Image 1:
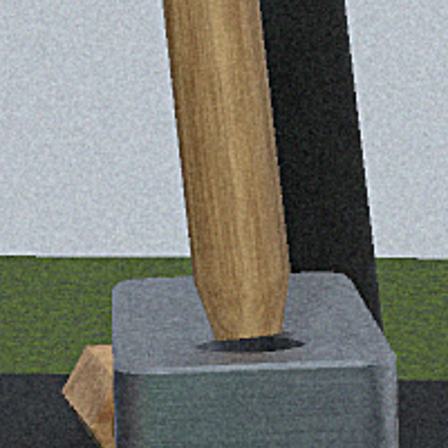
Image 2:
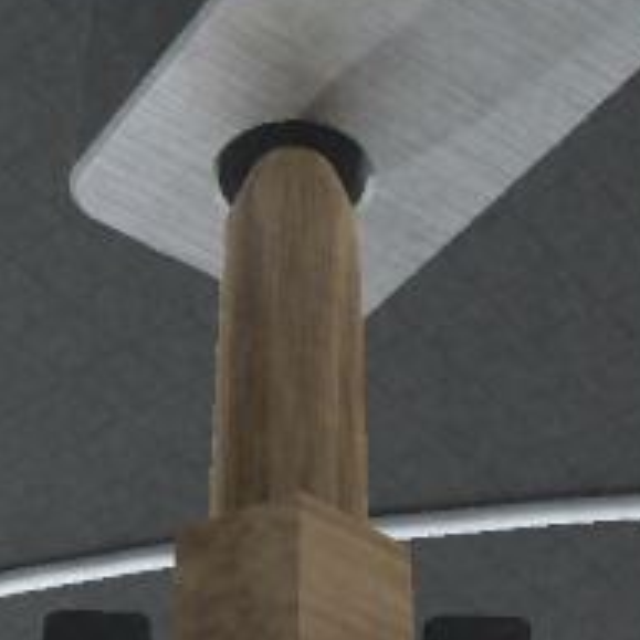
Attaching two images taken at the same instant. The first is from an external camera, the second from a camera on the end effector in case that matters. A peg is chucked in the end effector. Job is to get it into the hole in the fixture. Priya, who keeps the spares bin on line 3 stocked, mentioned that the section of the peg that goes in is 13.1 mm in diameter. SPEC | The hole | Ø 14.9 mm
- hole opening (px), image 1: (250, 341)
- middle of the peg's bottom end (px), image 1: (248, 335)
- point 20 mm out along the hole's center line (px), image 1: (246, 193)
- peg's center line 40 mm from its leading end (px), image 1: (215, 40)
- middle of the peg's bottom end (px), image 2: (292, 185)
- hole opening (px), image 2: (292, 182)
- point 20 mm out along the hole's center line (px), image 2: (290, 336)
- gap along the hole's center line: 1 mm
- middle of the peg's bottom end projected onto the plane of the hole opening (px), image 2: (292, 180)
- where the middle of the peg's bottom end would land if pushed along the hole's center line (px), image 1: (248, 341)
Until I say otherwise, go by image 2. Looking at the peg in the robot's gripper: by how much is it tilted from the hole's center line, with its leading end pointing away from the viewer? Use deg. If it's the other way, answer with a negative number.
+8
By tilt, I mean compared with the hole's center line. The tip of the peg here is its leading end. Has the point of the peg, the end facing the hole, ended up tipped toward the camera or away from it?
Away from it
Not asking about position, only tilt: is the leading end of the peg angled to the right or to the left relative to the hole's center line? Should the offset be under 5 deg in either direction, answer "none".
none
